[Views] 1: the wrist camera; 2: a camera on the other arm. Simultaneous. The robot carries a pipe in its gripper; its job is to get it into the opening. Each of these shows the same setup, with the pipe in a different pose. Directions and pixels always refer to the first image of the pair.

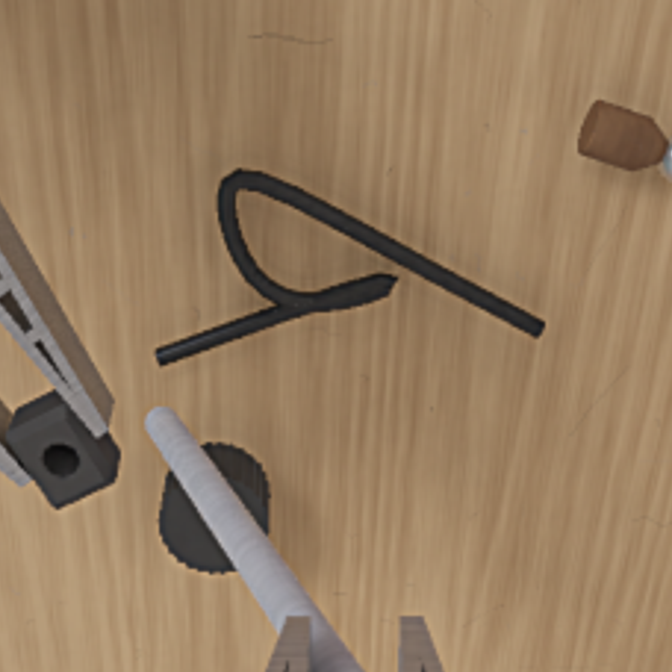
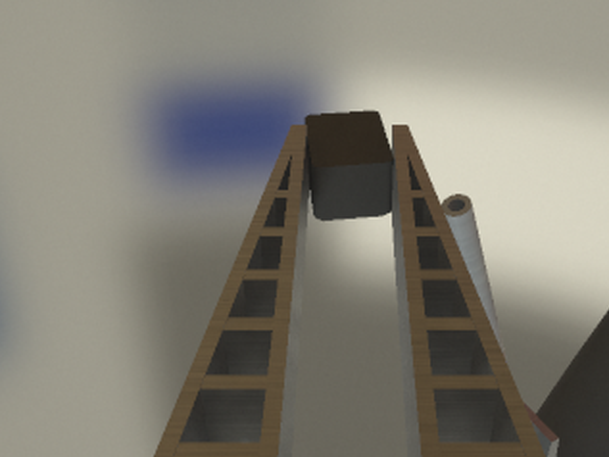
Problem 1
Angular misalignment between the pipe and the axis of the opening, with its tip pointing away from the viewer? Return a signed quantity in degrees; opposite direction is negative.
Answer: 7
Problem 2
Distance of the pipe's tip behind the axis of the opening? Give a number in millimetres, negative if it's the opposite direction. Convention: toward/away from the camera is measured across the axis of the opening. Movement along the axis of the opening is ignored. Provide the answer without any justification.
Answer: -17.0
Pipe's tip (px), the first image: (162, 422)
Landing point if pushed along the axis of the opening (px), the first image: (163, 413)

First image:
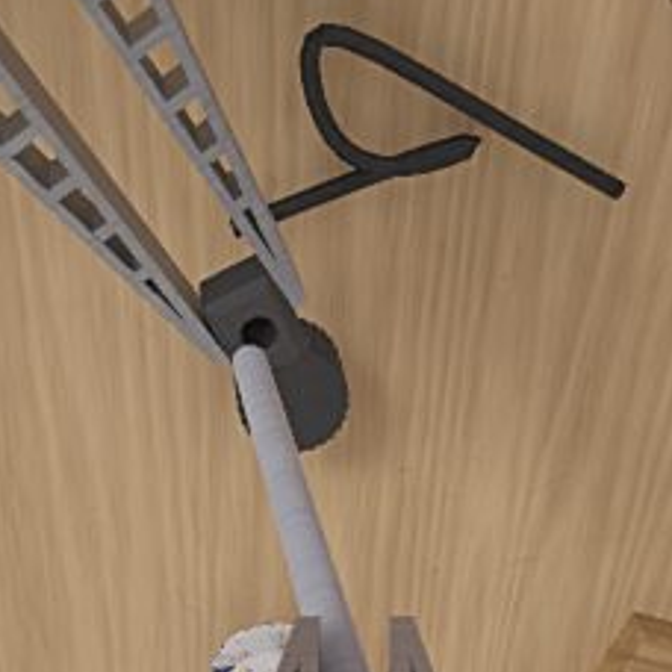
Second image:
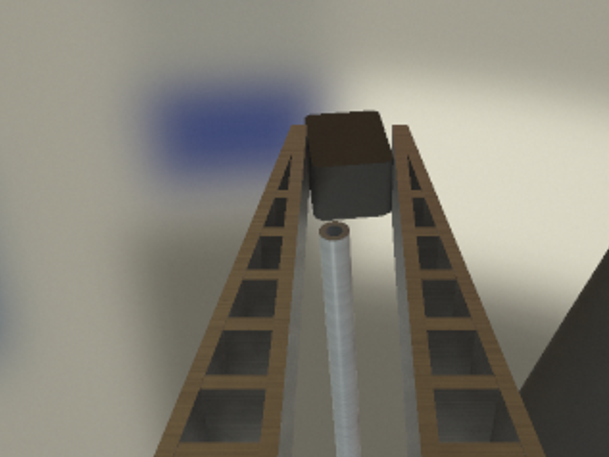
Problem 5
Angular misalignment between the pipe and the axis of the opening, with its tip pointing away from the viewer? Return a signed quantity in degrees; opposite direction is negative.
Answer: 1
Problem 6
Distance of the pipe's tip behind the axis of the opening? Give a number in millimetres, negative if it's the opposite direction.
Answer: 0.9
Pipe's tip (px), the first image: (249, 362)
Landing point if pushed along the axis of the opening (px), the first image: (245, 342)

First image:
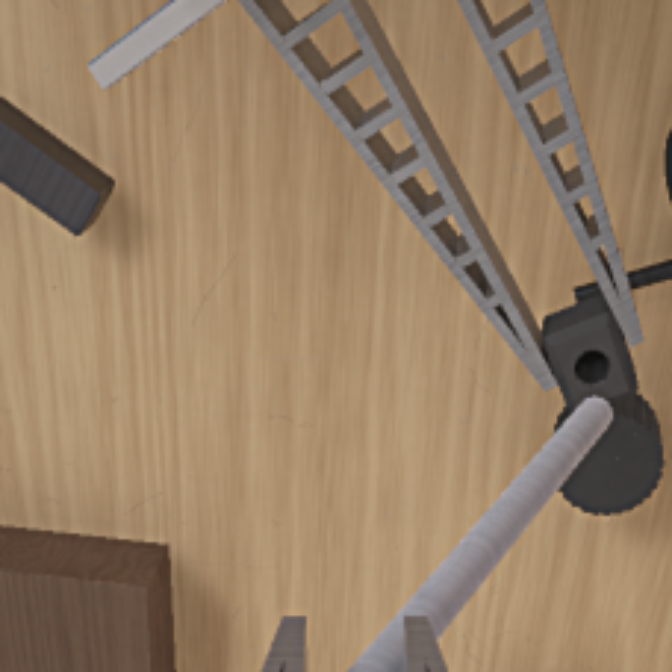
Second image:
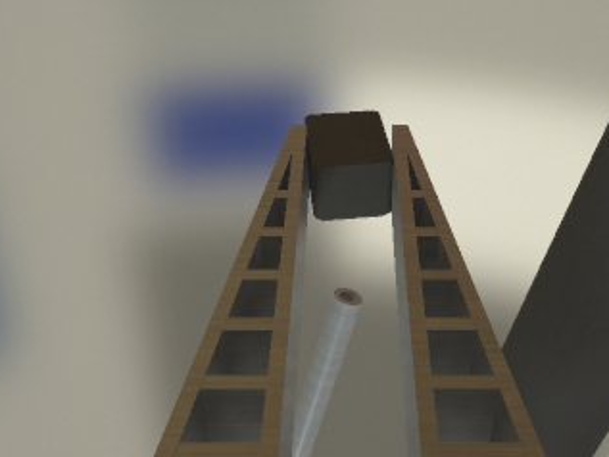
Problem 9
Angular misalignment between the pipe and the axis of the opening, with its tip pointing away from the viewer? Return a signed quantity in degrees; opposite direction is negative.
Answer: 6
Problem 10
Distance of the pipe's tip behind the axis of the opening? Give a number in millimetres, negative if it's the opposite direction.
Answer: -1.6
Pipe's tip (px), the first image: (595, 413)
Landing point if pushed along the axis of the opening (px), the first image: (588, 362)

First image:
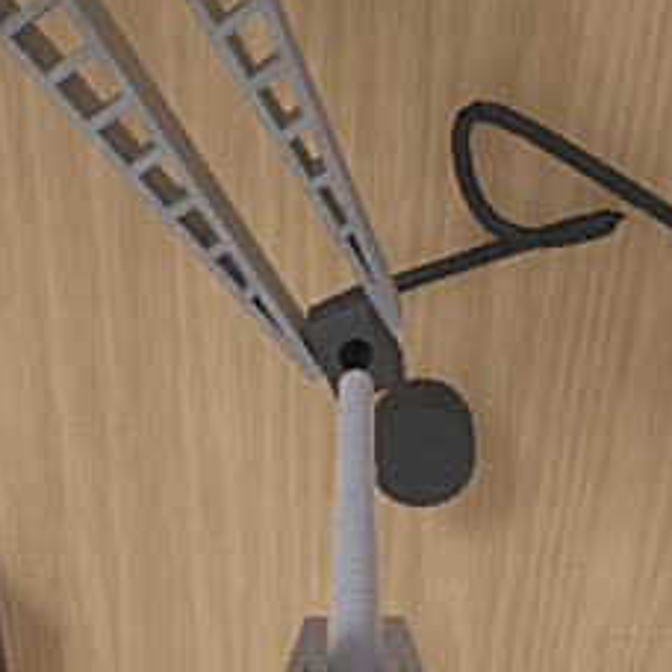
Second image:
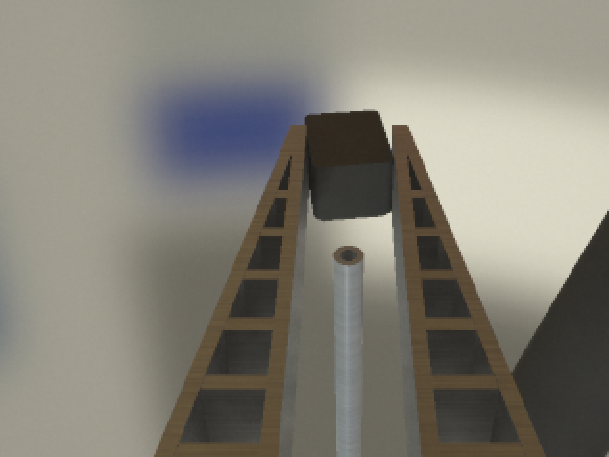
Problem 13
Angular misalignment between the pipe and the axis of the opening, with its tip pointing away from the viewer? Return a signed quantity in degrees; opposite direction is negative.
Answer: 0
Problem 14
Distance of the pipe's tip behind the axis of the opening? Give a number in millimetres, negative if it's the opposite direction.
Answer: 0.0
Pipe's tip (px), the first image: (356, 386)
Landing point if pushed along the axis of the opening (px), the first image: (356, 357)

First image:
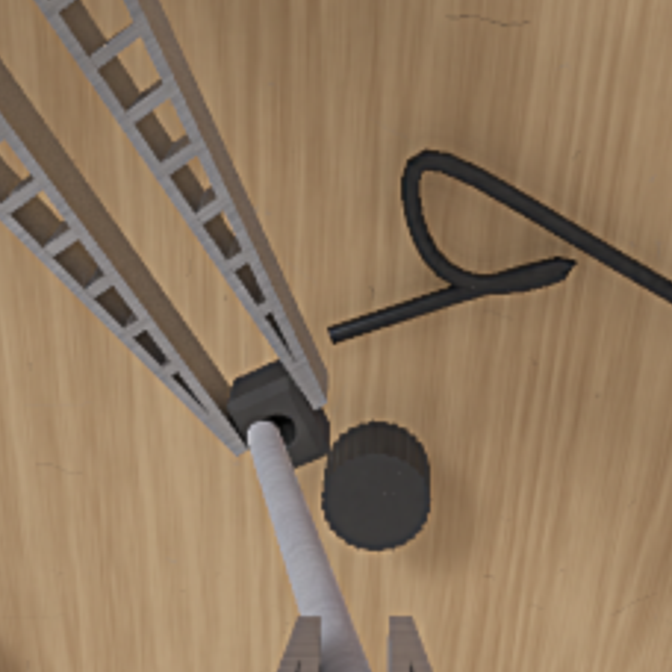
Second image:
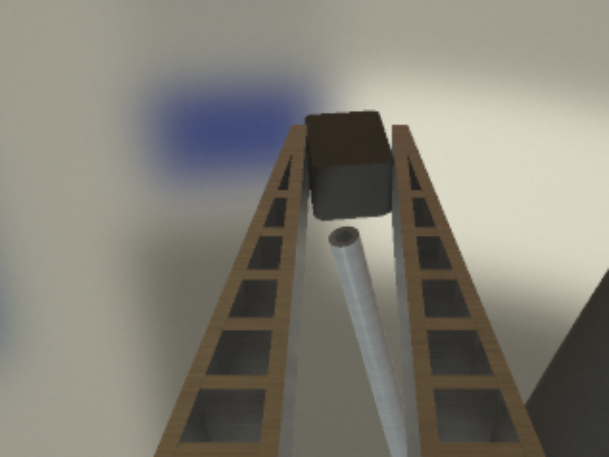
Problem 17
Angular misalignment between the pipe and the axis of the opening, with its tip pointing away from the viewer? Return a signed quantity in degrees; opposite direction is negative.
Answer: 7
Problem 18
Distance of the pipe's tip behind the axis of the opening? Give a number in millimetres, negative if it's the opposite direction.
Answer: -2.1
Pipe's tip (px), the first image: (263, 437)
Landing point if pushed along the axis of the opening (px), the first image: (266, 421)
